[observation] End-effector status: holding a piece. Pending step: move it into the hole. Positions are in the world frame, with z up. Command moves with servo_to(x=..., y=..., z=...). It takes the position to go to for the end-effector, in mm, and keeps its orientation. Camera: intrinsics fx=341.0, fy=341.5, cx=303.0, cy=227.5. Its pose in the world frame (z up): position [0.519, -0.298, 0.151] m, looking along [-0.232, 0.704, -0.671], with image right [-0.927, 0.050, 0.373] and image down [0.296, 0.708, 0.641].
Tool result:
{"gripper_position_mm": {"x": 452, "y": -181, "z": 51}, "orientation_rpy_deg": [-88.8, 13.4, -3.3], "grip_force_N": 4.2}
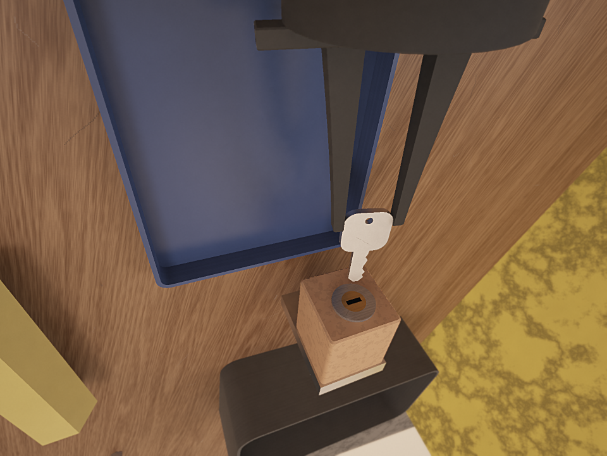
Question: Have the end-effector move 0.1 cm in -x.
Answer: servo_to(x=451, y=-181, z=51)
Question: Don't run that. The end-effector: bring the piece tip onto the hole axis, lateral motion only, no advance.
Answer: servo_to(x=450, y=-181, z=53)
